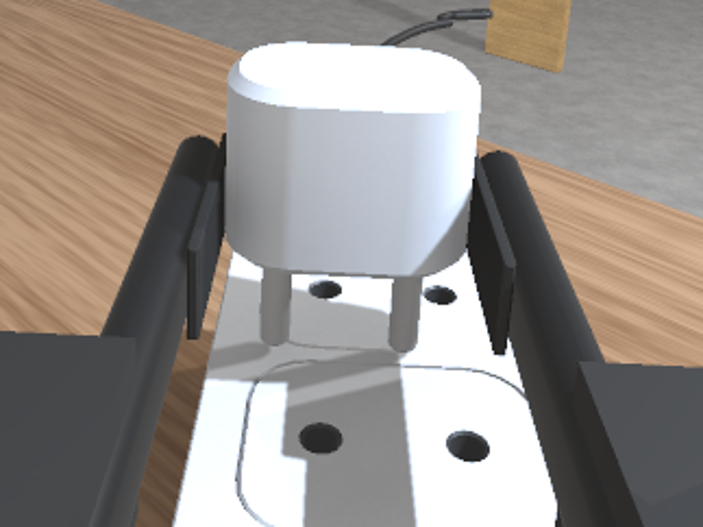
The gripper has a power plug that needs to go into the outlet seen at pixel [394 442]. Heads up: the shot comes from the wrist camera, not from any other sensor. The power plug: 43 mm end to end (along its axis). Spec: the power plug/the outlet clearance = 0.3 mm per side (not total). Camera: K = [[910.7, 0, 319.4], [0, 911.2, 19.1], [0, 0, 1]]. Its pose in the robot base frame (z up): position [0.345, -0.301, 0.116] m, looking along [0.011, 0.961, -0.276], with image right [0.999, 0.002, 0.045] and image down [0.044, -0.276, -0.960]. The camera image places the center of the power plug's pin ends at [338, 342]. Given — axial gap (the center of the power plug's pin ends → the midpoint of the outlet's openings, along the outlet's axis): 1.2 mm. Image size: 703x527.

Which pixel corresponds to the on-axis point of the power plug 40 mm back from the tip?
[353, 89]

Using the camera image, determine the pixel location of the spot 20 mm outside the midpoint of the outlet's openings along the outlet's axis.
[405, 306]

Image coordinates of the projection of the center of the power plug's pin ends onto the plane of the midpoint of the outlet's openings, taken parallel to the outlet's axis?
[338, 349]

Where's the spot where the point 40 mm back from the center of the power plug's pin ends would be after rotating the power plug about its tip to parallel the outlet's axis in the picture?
[353, 89]

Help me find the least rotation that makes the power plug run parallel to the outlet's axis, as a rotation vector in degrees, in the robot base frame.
[0, 0, 0]

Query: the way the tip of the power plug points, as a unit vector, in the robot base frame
[0.00, 0.00, -1.00]

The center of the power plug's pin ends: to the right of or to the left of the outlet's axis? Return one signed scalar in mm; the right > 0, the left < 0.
-8.6

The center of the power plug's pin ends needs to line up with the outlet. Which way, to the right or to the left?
right

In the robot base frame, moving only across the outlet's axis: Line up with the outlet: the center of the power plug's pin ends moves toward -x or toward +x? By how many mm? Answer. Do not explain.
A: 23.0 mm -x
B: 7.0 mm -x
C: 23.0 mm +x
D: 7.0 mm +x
D

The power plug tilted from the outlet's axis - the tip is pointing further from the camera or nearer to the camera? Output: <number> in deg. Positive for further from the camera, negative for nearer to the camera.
0

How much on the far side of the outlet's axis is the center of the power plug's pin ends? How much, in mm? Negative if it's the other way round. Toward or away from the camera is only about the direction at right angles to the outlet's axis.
18.0

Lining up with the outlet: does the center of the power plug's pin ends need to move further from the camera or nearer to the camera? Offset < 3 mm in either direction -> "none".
nearer

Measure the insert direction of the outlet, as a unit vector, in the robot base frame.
[0.00, 0.00, -1.00]
